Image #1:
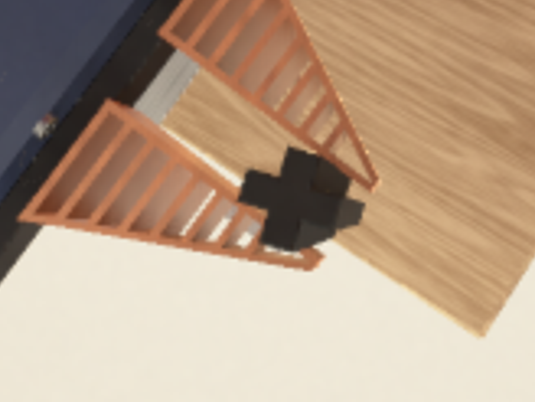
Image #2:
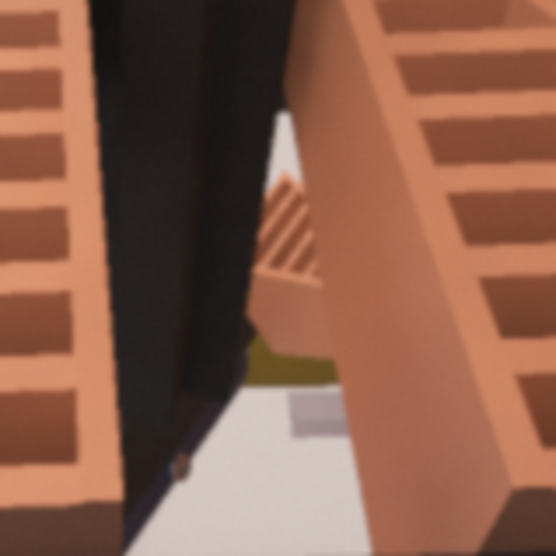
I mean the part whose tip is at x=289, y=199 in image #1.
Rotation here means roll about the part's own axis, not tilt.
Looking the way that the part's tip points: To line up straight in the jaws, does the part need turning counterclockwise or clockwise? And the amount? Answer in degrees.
Counterclockwise, 20°
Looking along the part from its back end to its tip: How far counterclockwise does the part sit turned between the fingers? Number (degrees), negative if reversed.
-20
